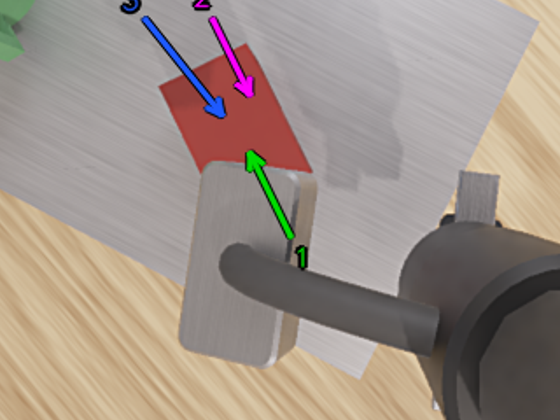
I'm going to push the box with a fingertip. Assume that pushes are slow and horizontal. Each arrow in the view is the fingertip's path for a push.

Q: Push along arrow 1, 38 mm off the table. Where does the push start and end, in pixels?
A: From (290, 236) to (250, 153)

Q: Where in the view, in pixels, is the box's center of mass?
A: (241, 132)

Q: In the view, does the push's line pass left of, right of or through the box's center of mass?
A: Through it

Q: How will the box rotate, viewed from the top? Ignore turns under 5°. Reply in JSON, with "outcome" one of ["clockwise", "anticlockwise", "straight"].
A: {"outcome": "straight"}
